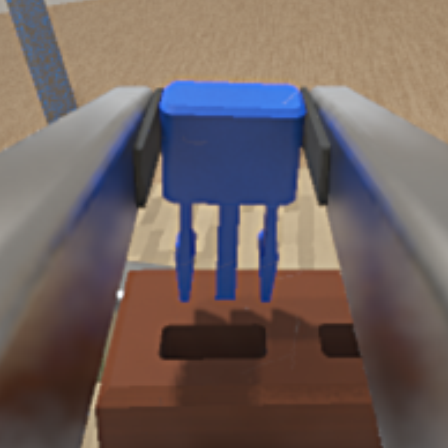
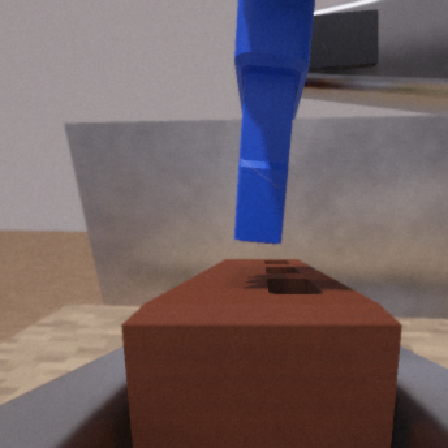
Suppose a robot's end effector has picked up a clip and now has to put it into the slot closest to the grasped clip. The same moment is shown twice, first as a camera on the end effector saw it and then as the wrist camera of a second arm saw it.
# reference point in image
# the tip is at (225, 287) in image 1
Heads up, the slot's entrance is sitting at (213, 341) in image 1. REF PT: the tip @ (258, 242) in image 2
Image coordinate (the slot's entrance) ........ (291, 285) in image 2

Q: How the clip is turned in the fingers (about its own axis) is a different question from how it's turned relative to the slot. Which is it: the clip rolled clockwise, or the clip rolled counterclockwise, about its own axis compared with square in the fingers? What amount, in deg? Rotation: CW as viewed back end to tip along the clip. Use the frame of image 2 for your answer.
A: 0.2 degrees clockwise

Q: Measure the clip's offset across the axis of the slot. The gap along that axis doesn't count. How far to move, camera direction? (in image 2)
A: 2 mm toward the camera.

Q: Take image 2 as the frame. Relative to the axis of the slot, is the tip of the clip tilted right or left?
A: Left

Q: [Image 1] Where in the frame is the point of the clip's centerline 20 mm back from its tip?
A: (229, 203)

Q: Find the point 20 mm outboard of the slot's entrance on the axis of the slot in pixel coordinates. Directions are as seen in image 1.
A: (214, 252)

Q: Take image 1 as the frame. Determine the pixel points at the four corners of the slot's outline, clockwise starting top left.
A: (162, 324), (265, 323), (267, 358), (157, 360)

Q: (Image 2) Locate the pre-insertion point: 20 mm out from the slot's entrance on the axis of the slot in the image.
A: (293, 163)

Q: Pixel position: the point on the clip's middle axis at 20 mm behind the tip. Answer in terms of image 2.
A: (267, 119)

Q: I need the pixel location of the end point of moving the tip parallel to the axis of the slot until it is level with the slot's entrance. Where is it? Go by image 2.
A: (258, 283)

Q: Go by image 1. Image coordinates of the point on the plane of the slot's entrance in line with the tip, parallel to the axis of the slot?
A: (225, 317)

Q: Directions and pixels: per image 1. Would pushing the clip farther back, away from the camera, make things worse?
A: Yes
